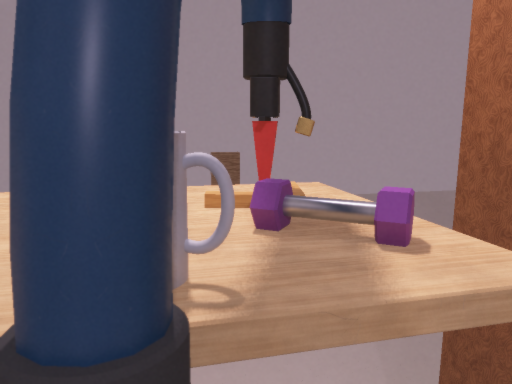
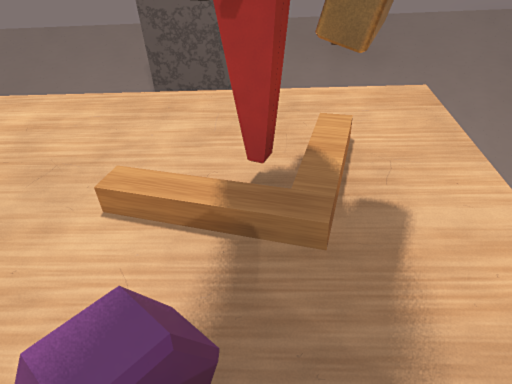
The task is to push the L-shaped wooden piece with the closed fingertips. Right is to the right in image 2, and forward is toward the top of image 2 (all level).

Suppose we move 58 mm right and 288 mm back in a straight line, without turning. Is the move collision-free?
No.
